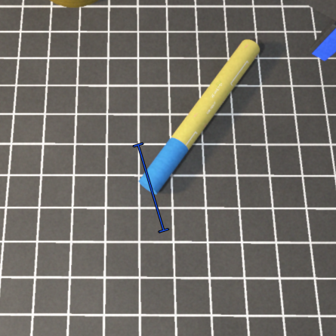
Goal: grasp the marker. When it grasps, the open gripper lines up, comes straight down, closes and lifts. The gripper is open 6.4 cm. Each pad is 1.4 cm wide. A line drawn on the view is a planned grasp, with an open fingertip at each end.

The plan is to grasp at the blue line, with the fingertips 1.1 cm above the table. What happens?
It slips out of the fingers as they lift.
